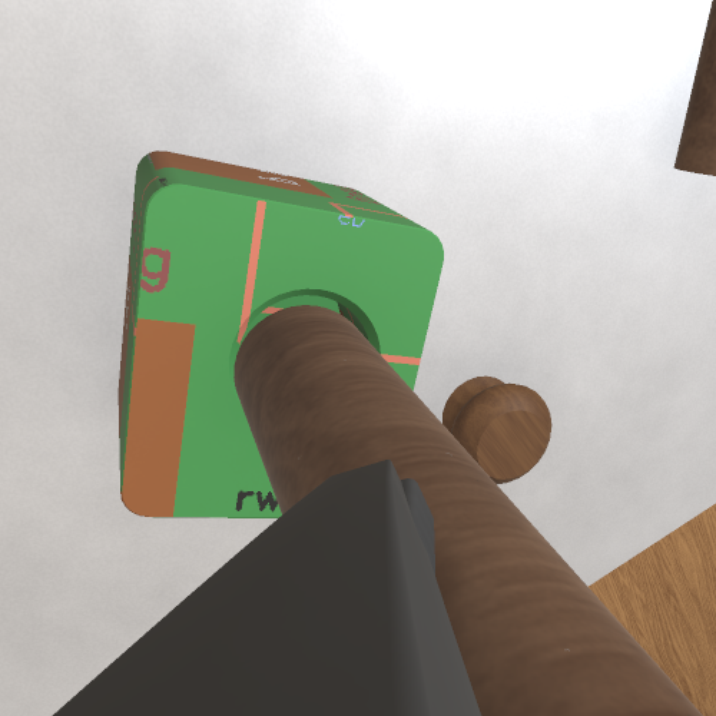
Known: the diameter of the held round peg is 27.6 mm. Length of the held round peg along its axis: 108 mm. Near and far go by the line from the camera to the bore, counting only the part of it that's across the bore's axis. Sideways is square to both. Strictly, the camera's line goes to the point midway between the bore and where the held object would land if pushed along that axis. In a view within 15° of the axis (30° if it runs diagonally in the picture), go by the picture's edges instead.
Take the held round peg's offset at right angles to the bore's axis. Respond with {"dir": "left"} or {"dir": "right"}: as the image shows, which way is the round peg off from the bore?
{"dir": "left"}
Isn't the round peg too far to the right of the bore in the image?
No
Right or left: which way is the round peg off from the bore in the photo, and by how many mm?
Left, 1.4 mm
